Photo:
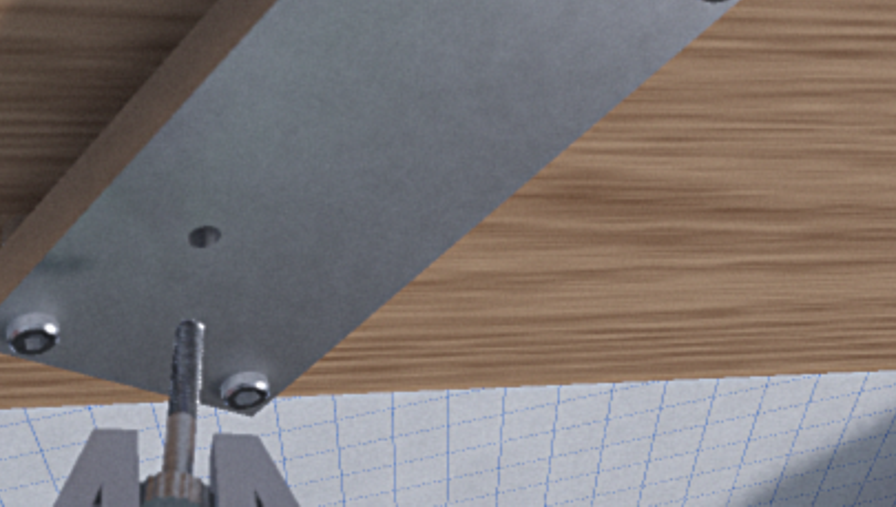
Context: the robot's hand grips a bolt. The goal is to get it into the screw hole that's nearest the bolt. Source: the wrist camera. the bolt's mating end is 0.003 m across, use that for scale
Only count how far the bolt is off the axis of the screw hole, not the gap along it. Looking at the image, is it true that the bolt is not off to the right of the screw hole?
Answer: Yes

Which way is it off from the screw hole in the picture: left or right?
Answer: Left

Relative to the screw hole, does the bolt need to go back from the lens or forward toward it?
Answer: Forward toward the lens, 2.9 mm.

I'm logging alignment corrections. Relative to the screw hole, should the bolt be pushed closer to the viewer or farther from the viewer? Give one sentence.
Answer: It should be pushed closer to the viewer.

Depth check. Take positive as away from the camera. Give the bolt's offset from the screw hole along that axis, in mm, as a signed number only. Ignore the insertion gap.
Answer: +2.9

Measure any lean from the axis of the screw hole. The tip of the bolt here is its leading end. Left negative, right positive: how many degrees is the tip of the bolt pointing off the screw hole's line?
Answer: 12°

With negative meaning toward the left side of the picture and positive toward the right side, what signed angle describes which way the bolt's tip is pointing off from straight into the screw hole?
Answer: +12°

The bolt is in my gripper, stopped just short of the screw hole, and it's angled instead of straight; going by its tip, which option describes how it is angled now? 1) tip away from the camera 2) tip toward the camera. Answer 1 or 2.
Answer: 1
